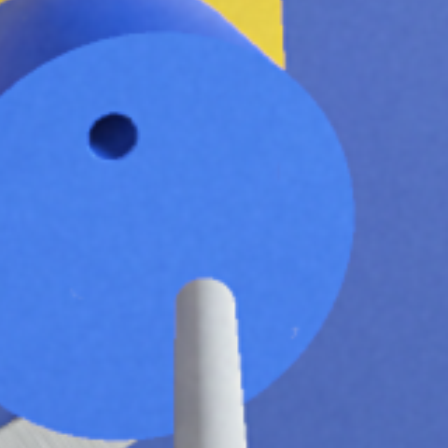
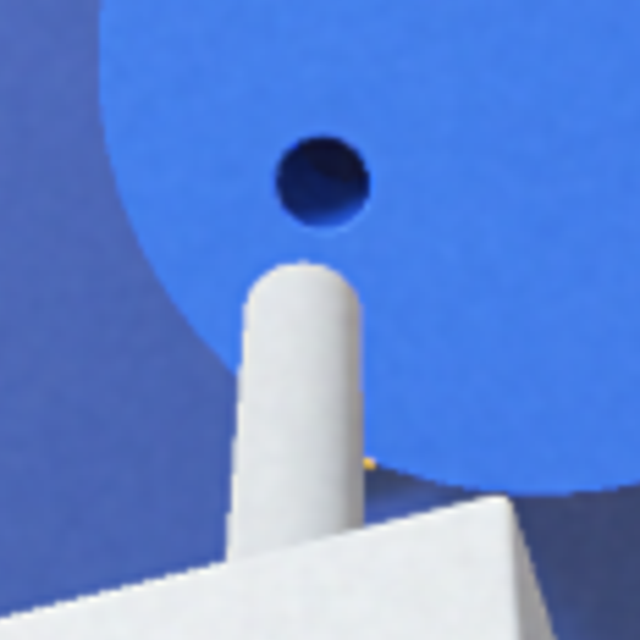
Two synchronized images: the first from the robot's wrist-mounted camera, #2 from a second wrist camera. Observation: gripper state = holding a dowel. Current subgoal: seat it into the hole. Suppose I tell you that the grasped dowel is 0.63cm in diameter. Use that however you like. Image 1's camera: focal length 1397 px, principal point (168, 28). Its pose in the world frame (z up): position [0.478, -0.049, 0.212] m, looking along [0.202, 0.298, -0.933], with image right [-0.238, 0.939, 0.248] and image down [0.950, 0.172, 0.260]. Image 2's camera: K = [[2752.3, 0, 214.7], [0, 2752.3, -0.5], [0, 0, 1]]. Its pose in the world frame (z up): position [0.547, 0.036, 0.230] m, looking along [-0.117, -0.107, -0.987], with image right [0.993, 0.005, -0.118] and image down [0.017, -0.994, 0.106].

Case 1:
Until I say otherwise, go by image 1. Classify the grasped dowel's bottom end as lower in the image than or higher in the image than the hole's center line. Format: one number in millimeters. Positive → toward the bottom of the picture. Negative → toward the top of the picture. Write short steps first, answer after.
Tip at (204, 305), hole at (112, 137)
Gap along the axis ≈ 45.4 mm
Pushed straight in, it lands at (113, 156)
Its miss has a component of 18.4 px toward the bottom of the picture
Scale that way ≈ 6.96 px/mm
Offset = 18.4 / 6.96 = 2.6 mm
Answer: 2.6
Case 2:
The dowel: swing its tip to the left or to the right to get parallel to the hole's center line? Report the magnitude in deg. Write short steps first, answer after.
Tip at (204, 305)
20 mm back along its center line: (208, 407)
If it were straight, that would be at (264, 402)
The difference has a component of 54.2 px to the left
At about 10.56 px/mm, that's 54.2 / 10.56 = 5.1 mm
Its rear end leans asin(5.1 / 20) = 15° that way, so its tip points to the right
Answer: left, 15°
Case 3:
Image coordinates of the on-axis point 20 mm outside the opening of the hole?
(147, 192)
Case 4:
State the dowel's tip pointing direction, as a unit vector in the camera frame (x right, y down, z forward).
[0.01, -0.28, 0.96]
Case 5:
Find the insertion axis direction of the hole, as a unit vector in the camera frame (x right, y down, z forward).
[-0.25, -0.26, 0.93]
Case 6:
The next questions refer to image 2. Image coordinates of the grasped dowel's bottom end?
(303, 315)
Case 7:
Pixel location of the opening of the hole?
(323, 184)
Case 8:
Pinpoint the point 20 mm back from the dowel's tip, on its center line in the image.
(297, 508)
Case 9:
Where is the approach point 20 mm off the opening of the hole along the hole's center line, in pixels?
(297, 238)
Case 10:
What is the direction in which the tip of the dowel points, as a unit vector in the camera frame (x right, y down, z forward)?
[0.04, -0.35, 0.94]
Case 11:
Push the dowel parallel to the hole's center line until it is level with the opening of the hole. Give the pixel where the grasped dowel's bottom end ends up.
(359, 175)
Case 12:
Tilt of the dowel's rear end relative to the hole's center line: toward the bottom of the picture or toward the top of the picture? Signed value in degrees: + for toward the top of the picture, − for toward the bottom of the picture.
-14
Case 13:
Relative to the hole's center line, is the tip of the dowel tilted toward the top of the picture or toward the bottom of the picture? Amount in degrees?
up, 14°
